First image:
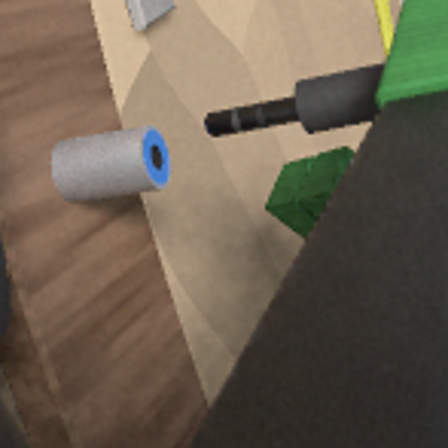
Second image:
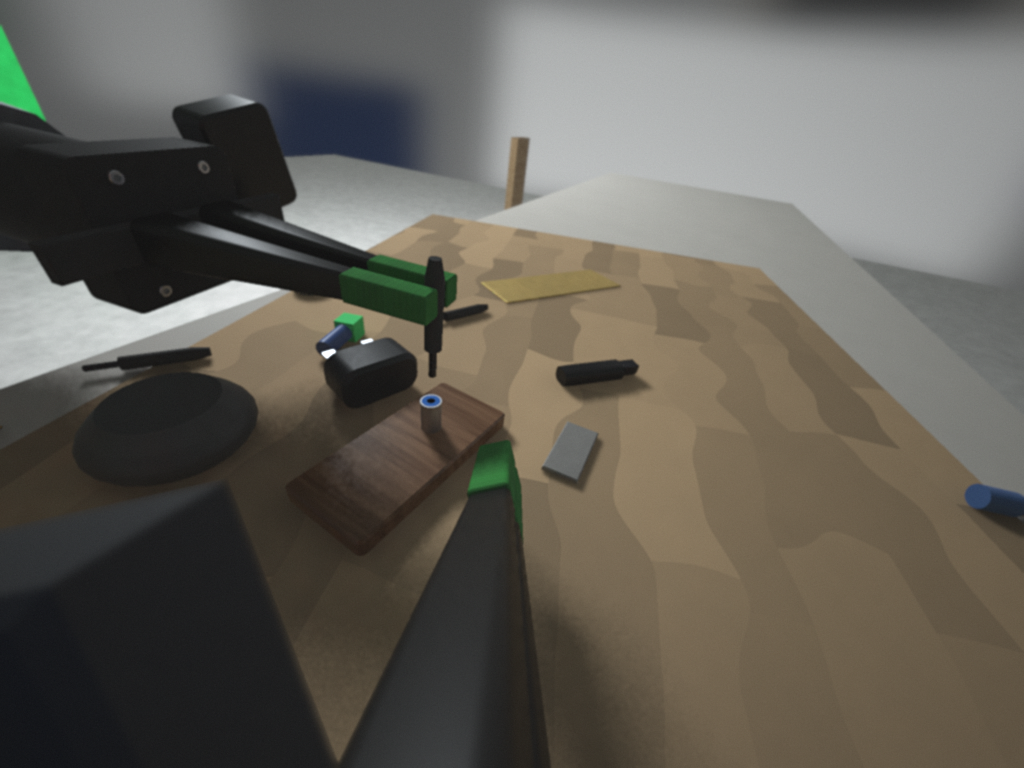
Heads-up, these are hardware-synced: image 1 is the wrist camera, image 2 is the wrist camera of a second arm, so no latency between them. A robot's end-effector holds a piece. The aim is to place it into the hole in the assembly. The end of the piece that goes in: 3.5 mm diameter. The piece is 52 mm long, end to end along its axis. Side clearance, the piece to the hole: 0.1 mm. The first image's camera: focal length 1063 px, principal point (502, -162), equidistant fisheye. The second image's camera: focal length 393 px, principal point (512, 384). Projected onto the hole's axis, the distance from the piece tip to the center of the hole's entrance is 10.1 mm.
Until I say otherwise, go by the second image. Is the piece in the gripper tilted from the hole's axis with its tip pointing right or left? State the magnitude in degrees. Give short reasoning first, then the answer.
Tip at (432, 376)
50 mm back along its center line: (435, 262)
If it were straight, that would be at (431, 261)
The difference has a component of 3.6 px right
At about 2.87 px/mm, that's 3.6 / 2.87 = 1.3 mm
Its rear end leans asin(1.3 / 50) = 1° that way, so its tip points left
=> left, 1 degree
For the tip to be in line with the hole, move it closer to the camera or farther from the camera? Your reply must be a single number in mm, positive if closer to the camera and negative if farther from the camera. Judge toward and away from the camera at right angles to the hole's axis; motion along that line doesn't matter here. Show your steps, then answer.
The second image: tip at (432, 376), hole at (431, 400)
The first image: tip at (208, 125), hole at (156, 157)
Let g be the gap along the axis, d the offset away from the second image's camera, and s the offset to the right in the second image
s ≈ 0.6 mm
In the second image it looks 10.5 mm out along the axis: 0.79 g + 0.62 d = 10.5
In the first image it looks 7.8 mm out along the axis: 0.9 g - 0.35 d + 0.27 s = 7.8
Solving: g = 10.1 mm, d = 4.1 mm
=> 4.1
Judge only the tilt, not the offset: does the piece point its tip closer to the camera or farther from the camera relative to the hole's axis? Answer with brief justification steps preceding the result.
If it were straight, the piece would be seen about 55° from end-on
It's seen about 54° from end-on
Its rear end leans 55 - 54 = 1° closer to the camera, so its tip points farther from the camera
=> farther
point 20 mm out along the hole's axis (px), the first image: (285, 134)
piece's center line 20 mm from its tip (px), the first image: (346, 98)
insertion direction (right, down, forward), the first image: [-0.97, 0.24, 0.08]
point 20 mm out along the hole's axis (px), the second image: (430, 362)
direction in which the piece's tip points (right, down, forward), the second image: [-0.14, 0.80, 0.59]
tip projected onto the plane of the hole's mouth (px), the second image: (432, 395)
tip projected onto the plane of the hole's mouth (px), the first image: (143, 137)
